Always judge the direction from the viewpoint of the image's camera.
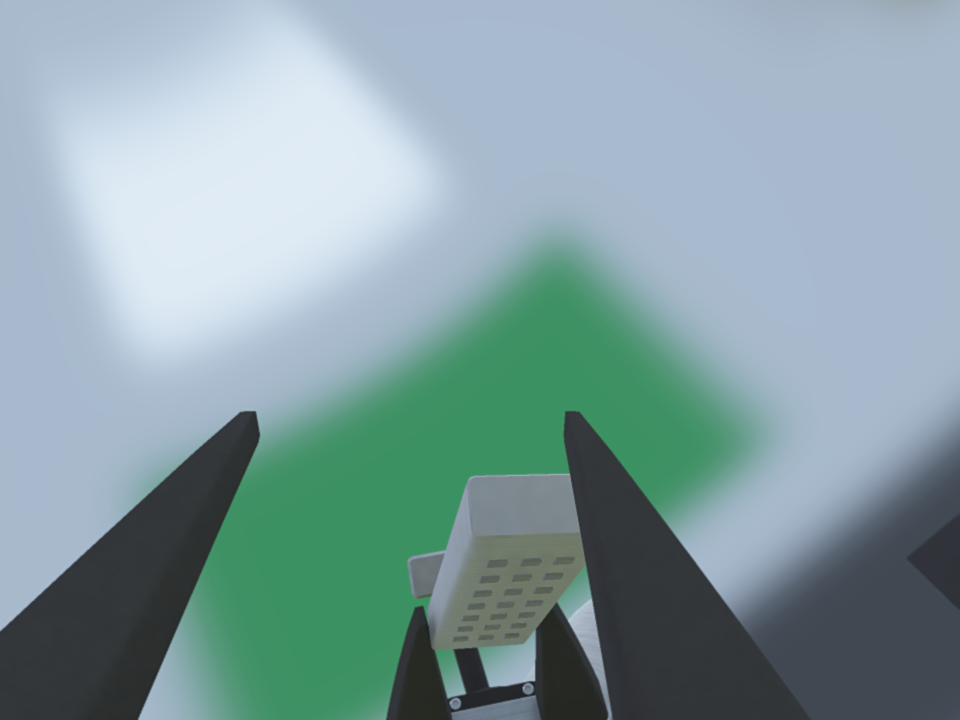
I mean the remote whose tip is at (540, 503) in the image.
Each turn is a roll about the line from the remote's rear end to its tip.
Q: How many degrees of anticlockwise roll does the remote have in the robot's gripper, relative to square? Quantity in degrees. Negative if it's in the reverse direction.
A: -4.9
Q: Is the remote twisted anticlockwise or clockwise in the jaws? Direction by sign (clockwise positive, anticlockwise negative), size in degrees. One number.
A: 4.9
